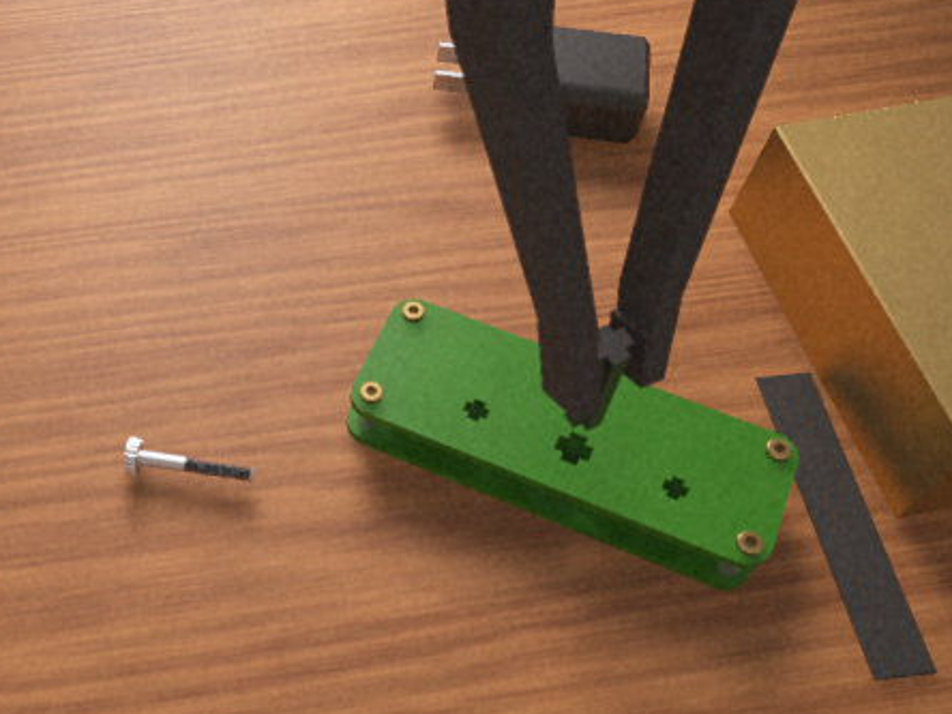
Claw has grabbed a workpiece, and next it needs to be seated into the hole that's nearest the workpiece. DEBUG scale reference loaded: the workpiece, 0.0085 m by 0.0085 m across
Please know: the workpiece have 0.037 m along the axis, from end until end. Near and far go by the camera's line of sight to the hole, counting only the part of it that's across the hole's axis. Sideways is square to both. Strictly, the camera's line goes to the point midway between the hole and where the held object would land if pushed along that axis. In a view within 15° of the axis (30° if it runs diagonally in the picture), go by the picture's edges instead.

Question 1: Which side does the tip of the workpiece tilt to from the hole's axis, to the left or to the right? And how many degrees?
2.0 degrees right

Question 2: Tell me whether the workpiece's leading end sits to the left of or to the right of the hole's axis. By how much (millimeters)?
2 mm left

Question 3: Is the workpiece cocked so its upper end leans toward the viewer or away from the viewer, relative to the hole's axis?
toward

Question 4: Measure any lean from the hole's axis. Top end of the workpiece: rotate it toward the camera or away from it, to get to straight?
Away
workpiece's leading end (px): (584, 413)
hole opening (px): (574, 448)
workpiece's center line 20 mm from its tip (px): (597, 379)
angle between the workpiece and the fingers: 26.0 degrees
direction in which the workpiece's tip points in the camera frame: [0.14, 0.31, 0.94]
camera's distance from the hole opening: 28.7 cm
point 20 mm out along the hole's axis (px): (595, 405)
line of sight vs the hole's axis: 33.8 degrees
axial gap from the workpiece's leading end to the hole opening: 15 mm
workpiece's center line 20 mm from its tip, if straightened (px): (607, 365)
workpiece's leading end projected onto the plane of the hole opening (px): (568, 446)
